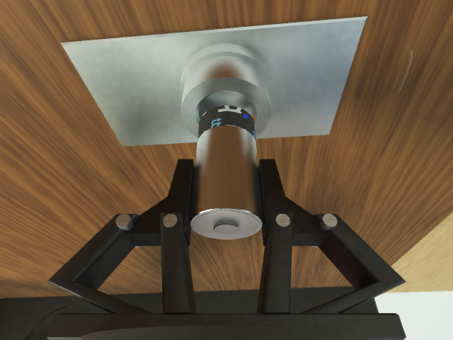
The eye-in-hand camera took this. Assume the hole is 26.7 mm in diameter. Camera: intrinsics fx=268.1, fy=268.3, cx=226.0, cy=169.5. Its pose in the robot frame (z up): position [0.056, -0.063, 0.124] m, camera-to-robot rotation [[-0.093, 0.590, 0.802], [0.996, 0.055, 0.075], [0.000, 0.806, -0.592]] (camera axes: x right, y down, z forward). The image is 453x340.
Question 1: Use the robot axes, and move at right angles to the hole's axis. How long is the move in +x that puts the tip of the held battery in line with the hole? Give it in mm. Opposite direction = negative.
0.1

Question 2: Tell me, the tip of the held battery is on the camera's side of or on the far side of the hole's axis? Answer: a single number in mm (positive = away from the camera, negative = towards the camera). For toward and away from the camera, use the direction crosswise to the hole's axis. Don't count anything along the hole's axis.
0.0

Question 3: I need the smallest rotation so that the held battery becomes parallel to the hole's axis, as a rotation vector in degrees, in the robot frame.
[0, 0, 0]

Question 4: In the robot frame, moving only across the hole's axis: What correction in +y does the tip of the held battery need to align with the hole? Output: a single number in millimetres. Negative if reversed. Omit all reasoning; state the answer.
-0.3

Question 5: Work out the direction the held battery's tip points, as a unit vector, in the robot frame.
[0.00, 0.00, -1.00]
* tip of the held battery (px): (226, 126)
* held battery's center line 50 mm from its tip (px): (226, 226)
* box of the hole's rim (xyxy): [198, 93, 253, 135]
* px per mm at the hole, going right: 2.1
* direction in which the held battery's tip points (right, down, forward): [0.00, -0.81, 0.59]
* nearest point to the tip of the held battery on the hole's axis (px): (226, 126)
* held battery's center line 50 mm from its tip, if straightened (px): (226, 226)
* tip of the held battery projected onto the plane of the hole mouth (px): (226, 116)
